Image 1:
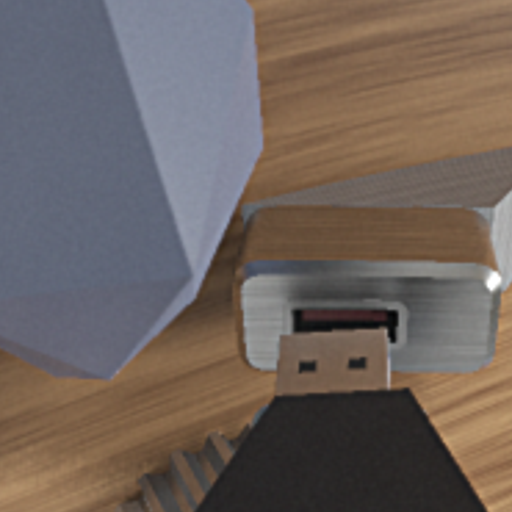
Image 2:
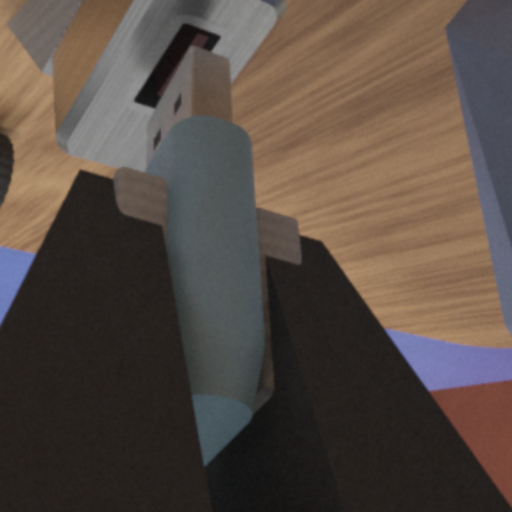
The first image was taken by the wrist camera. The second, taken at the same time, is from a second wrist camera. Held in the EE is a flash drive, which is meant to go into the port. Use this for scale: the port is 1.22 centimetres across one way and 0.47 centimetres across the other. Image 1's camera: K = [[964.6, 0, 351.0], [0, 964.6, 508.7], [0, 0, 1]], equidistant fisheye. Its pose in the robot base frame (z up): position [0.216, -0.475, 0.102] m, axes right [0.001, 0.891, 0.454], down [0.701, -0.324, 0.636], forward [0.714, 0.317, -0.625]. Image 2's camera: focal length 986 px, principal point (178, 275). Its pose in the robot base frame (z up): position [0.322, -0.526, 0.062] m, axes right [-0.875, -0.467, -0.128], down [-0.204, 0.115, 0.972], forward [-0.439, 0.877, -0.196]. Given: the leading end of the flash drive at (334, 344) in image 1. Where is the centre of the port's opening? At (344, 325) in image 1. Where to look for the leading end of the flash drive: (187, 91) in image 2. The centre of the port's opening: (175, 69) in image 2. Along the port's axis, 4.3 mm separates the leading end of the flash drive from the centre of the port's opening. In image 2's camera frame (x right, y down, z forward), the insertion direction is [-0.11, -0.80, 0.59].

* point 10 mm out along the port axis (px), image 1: (342, 378)
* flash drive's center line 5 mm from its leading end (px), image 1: (334, 375)
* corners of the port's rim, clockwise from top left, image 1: (291, 308), (398, 309), (397, 342), (292, 341)
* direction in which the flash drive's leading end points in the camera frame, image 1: [0.00, -0.79, 0.62]
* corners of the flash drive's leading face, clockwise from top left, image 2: (191, 43), (230, 57), (183, 135), (146, 123)
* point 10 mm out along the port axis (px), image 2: (186, 134)
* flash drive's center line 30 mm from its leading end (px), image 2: (189, 320)
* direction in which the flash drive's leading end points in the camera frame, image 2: [0.00, -0.79, 0.62]
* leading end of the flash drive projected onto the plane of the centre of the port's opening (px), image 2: (182, 64)
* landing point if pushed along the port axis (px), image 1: (336, 323)

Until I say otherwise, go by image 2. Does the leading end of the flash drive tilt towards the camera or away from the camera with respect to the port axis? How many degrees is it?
away, 3°

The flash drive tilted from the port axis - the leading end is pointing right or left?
right

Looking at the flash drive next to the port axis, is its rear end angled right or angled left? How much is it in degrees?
left, 6°

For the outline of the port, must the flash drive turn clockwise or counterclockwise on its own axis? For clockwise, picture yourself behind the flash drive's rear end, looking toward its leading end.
clockwise

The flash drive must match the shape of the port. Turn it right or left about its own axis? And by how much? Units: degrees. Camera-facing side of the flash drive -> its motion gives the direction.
right, 4°

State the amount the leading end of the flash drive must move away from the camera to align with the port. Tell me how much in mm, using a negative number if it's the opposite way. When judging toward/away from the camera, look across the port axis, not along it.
1

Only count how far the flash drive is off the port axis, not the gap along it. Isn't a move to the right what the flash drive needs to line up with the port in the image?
No

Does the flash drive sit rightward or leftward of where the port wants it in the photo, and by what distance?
Rightward, 1 mm

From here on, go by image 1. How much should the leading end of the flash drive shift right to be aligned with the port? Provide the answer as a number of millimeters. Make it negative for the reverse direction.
1
